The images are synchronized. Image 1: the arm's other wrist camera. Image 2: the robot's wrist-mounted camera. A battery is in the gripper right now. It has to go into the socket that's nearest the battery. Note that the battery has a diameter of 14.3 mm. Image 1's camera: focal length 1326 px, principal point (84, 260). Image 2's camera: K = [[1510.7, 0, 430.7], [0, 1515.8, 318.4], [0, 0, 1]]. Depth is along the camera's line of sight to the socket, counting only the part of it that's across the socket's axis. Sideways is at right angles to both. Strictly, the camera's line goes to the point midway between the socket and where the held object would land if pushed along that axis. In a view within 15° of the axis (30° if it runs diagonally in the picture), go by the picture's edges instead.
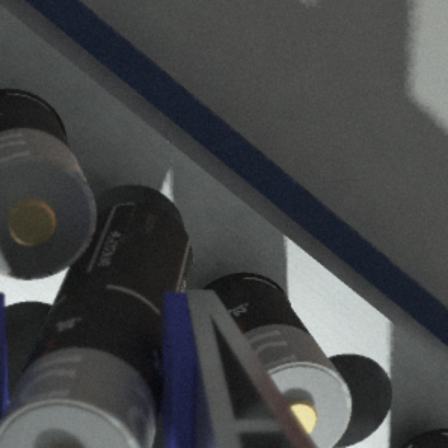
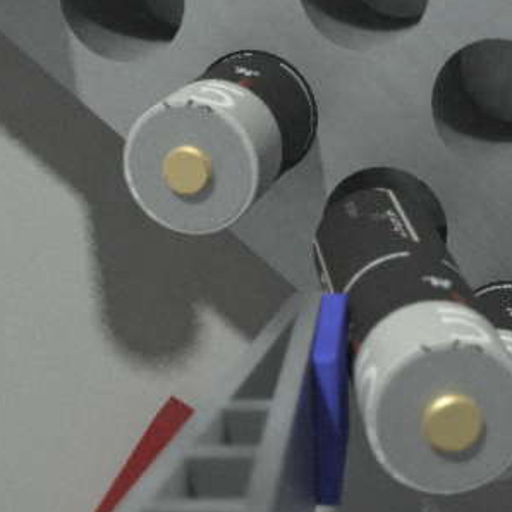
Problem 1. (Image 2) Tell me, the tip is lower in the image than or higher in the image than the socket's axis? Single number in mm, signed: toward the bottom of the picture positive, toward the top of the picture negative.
0
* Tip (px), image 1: (136, 254)
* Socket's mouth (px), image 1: (127, 239)
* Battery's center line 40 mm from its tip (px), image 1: (83, 413)
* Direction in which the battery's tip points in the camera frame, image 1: [0.16, -0.39, 0.91]
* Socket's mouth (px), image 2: (384, 228)
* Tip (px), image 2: (374, 248)
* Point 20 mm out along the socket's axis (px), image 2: (350, 283)
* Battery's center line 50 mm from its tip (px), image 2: (451, 419)
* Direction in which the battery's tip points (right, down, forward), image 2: [-0.16, -0.33, 0.93]
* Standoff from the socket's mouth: 6 mm
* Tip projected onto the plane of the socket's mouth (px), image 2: (384, 232)
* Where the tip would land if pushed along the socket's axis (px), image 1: (127, 236)
